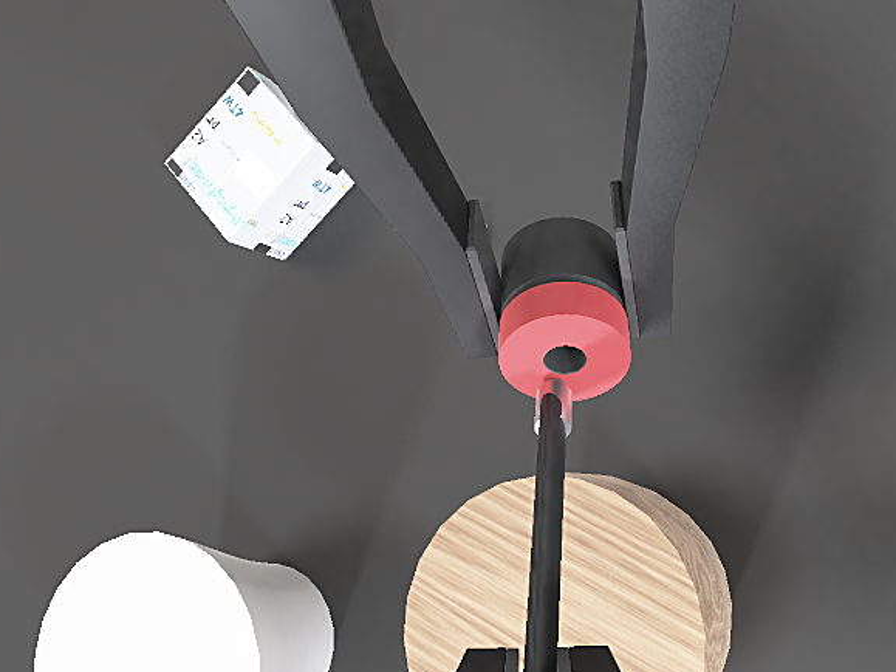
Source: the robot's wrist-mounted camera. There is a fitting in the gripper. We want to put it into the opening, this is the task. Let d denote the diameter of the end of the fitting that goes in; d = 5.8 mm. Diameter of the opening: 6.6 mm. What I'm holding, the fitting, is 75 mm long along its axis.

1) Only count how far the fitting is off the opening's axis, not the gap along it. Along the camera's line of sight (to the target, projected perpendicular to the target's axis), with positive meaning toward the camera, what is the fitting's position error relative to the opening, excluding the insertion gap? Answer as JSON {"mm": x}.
{"mm": -6}
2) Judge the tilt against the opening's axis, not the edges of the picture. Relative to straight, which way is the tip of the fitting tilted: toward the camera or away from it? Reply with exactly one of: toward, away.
away
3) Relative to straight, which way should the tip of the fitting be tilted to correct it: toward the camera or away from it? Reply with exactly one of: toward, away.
toward
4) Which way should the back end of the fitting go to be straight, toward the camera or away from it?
Away from the camera, by 3°.
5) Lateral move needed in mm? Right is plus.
2 mm
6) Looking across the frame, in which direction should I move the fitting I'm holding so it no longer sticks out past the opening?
To the right.
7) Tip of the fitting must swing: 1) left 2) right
1
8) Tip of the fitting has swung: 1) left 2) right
2
